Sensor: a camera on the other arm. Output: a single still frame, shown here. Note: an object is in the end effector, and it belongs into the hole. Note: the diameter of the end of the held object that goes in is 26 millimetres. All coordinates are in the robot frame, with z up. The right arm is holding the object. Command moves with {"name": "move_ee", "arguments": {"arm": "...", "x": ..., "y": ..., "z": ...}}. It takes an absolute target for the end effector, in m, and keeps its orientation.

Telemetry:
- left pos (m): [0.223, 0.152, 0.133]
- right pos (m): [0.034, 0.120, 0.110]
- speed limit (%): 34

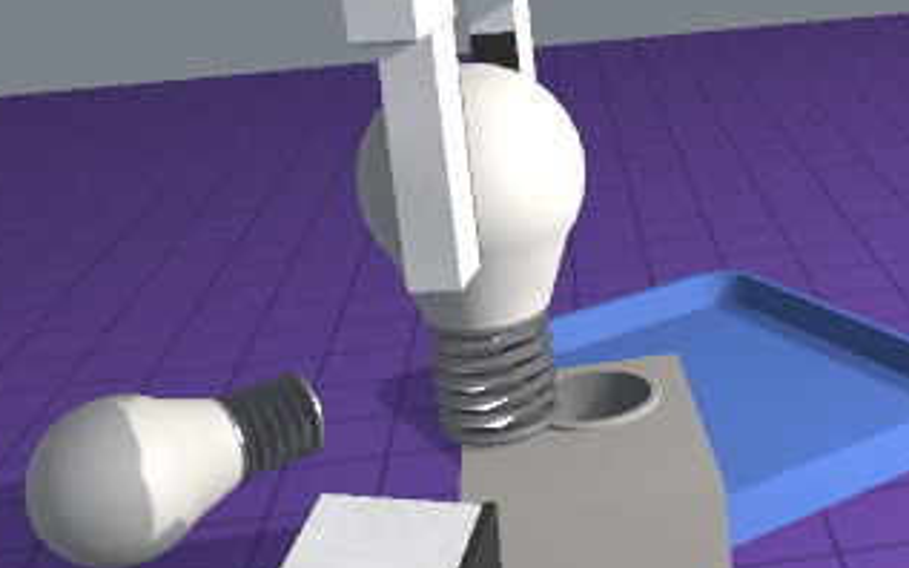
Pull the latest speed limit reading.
34%
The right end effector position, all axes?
[0.034, 0.120, 0.110]
